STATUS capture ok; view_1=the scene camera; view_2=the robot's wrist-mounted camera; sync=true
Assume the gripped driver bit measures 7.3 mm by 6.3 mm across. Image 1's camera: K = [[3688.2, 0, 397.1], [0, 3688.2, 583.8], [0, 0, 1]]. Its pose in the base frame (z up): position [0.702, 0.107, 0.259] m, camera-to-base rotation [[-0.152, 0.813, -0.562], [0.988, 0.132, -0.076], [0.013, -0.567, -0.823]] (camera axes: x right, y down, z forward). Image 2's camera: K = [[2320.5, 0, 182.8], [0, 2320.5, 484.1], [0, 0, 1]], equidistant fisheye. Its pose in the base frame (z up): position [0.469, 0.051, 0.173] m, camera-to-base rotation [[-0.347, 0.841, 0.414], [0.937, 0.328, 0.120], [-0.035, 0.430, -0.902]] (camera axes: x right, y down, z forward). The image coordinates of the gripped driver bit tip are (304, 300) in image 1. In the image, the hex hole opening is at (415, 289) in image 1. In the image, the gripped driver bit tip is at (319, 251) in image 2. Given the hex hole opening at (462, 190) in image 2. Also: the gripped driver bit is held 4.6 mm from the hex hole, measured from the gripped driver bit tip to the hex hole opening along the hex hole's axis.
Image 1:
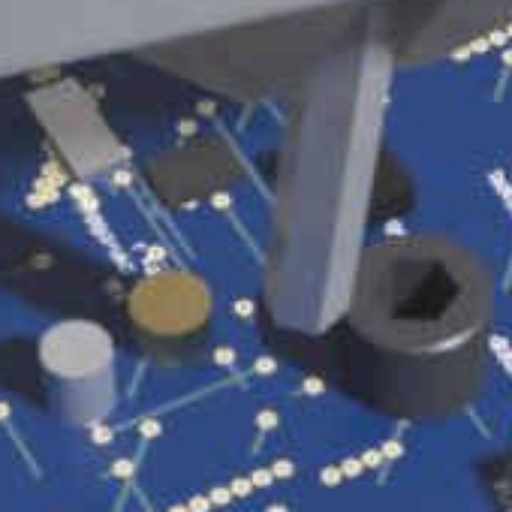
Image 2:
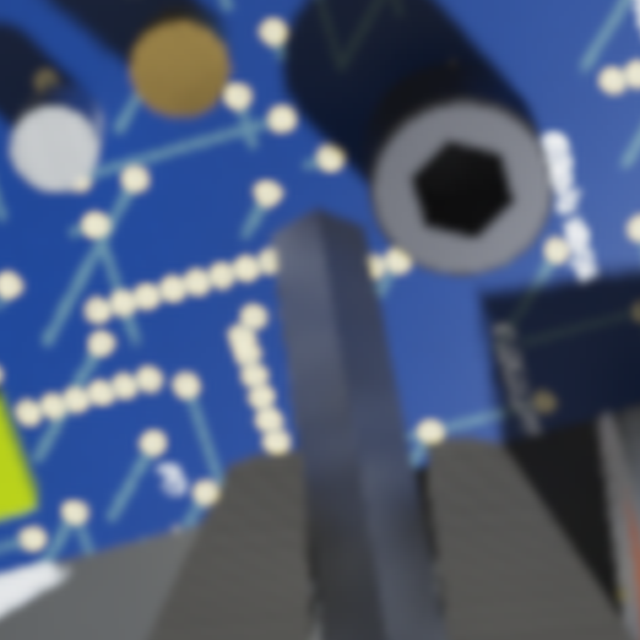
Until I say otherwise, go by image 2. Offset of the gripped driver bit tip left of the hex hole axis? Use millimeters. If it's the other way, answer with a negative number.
10.3
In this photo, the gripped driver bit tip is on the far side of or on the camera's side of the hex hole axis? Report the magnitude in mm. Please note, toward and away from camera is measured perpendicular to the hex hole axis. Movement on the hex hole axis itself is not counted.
1.3 mm to the far side
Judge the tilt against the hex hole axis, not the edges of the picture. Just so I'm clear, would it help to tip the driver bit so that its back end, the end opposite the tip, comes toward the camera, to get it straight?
Yes
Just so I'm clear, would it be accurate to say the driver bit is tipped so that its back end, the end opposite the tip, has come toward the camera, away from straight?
No
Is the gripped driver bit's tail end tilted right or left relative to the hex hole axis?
right
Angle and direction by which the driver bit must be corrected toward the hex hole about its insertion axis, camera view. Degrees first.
11.3° counterclockwise
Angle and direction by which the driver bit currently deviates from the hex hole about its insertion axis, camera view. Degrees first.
11.3° clockwise
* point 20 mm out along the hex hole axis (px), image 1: (420, 127)
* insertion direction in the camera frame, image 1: [-0.01, 0.57, 0.82]
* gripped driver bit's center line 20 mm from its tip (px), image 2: (345, 409)
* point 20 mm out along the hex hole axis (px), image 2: (488, 292)
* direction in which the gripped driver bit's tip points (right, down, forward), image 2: [-0.03, -0.56, 0.83]
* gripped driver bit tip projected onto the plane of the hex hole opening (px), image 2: (318, 229)
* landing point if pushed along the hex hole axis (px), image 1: (305, 335)
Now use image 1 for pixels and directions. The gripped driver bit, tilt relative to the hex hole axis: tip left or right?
left
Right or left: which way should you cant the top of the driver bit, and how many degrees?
Left, 5.2 degrees
